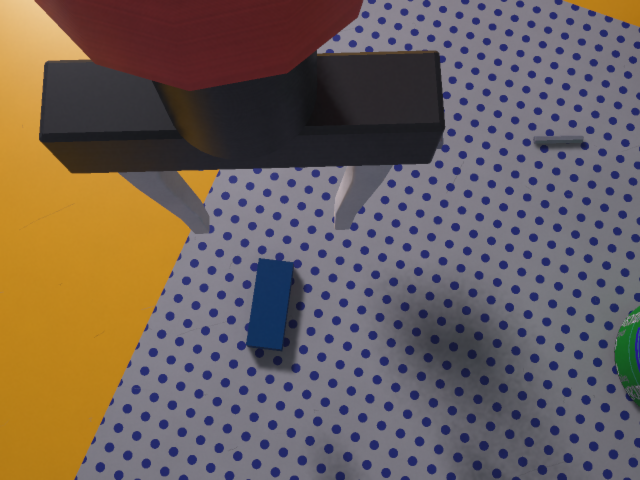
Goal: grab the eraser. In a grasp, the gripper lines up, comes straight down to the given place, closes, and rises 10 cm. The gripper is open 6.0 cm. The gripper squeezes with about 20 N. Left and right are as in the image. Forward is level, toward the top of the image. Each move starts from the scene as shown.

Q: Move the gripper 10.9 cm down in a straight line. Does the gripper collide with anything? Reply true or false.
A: true

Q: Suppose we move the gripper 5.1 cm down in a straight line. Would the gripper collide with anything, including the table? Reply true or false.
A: false

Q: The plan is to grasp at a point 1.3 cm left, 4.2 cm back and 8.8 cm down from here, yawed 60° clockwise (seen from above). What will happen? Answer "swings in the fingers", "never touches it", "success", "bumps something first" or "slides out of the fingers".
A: slides out of the fingers

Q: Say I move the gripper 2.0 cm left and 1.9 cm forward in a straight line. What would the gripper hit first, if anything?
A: Nothing

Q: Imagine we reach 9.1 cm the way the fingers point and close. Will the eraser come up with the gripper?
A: Yes

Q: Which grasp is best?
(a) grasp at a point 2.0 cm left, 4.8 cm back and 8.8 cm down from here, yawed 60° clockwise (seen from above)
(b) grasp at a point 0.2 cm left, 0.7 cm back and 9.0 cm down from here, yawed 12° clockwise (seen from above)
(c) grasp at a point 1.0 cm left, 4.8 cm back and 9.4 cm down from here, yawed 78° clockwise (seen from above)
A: (b)

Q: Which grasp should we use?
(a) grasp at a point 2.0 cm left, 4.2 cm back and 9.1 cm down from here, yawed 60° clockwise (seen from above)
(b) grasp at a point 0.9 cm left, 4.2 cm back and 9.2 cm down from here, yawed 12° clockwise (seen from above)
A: (b)

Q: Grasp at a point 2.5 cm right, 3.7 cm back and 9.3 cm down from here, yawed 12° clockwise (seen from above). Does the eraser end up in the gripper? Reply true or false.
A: false

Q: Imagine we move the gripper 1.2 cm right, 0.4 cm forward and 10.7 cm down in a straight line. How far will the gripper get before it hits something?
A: About 9.7 cm

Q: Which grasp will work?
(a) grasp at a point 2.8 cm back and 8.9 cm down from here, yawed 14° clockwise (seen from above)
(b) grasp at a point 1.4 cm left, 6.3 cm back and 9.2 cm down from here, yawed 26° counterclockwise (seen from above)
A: (a)

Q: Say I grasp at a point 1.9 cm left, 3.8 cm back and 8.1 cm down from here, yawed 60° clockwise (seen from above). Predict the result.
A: The fingers miss it, and close on air.

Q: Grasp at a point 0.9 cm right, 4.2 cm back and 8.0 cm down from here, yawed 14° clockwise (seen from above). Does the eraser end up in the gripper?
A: No.
